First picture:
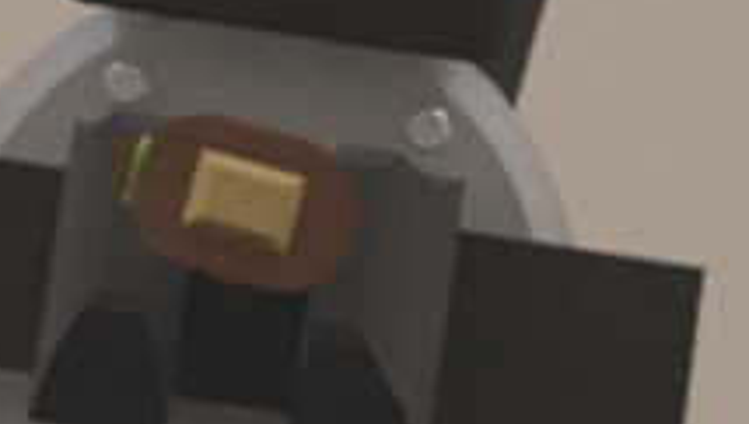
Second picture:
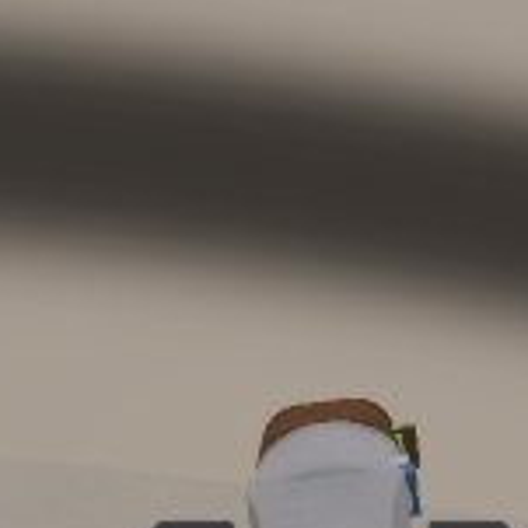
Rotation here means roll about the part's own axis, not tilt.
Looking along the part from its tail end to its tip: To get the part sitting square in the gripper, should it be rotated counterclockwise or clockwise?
Clockwise

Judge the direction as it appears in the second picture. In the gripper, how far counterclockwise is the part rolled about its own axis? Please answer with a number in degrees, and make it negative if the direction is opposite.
+7

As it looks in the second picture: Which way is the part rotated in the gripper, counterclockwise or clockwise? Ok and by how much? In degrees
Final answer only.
Counterclockwise, 7 degrees
